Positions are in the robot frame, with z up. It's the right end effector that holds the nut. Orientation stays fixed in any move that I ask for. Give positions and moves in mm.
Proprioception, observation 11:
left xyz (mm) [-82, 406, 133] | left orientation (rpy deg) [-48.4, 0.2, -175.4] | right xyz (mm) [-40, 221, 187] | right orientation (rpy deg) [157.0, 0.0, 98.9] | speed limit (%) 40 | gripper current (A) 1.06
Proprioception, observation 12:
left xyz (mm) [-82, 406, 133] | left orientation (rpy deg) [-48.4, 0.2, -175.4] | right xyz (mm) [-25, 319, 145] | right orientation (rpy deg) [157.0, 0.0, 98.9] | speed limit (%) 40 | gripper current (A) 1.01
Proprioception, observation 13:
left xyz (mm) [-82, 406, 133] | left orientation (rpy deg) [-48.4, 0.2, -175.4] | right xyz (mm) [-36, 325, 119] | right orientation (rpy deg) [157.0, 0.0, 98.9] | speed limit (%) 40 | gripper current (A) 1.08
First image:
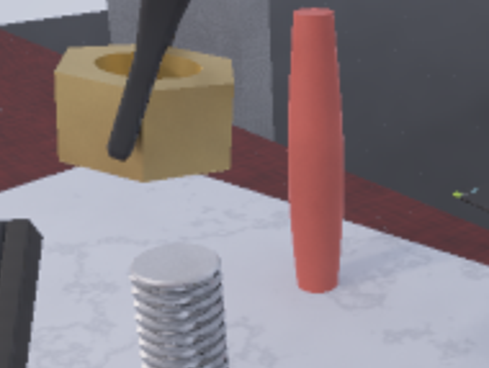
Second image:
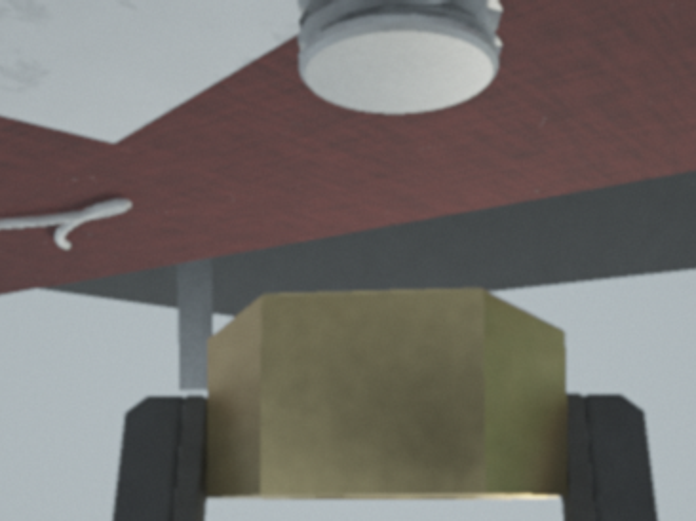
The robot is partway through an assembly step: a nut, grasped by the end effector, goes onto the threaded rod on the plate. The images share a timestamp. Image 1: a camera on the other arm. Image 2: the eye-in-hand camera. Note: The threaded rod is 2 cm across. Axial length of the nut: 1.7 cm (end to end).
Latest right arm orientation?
[157.0, 0.0, 98.9]
